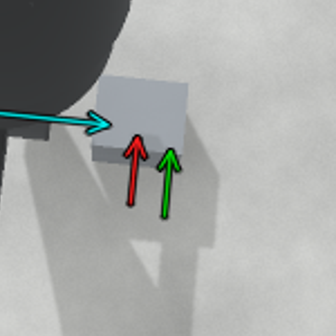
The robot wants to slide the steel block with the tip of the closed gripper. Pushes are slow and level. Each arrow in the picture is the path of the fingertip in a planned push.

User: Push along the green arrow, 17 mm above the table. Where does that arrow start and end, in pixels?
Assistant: From (164, 216) to (170, 151)

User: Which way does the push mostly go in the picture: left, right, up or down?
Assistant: up

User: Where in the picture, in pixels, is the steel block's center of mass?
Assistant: (138, 123)

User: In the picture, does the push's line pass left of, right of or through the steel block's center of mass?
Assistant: Right of it

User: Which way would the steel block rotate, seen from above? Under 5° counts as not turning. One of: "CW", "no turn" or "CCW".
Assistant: CCW
